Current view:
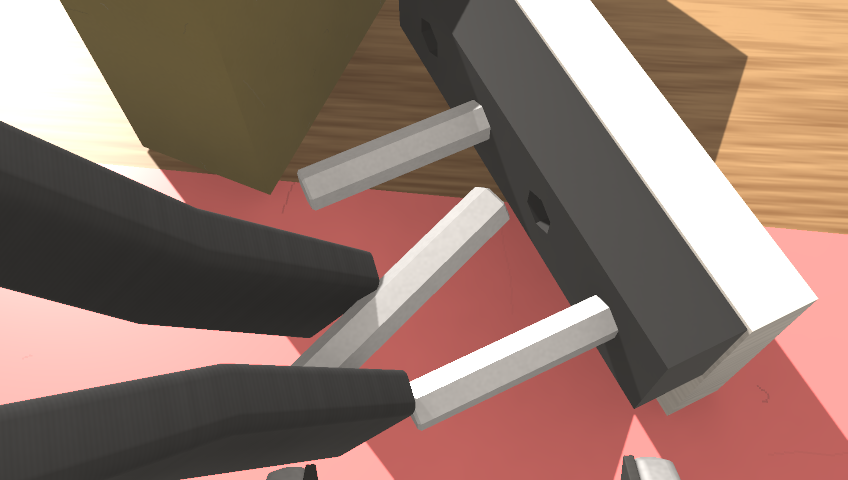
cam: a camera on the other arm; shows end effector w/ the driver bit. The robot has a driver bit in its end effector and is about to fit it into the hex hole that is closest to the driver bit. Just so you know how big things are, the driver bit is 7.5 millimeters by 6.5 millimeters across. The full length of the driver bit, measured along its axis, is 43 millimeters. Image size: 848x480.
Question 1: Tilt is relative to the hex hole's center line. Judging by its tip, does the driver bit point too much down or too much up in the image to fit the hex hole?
up
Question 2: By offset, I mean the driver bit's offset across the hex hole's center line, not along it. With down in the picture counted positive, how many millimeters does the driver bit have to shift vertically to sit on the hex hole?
4.5 mm
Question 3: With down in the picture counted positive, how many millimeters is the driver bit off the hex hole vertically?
-4.5 mm
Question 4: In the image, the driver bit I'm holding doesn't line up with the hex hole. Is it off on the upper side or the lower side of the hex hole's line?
upper
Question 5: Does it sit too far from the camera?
No.
